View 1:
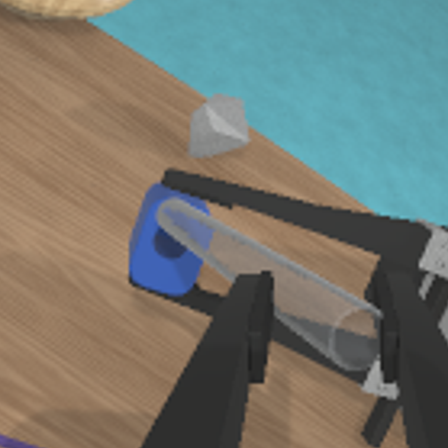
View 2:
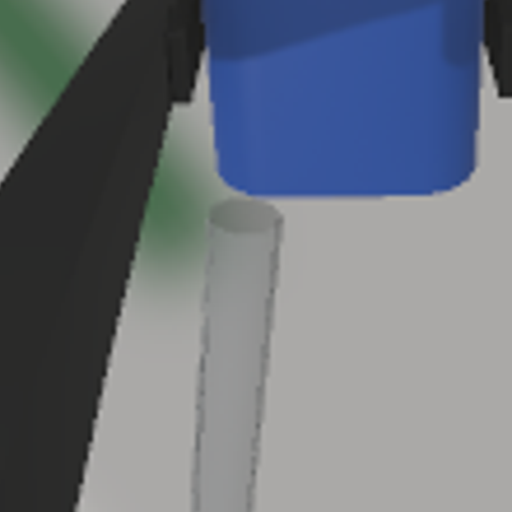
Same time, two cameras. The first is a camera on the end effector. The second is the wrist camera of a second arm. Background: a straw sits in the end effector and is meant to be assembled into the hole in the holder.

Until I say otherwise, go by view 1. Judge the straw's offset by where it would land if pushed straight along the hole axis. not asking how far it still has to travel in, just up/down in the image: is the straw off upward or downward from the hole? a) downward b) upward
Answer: b
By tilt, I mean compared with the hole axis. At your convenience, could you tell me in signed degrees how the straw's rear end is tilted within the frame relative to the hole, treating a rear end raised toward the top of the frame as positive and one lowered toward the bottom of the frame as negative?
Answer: +4°
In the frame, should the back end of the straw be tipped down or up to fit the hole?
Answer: down
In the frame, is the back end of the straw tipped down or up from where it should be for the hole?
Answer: up
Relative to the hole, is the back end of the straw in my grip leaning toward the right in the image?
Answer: Yes
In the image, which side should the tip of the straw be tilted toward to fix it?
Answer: Right
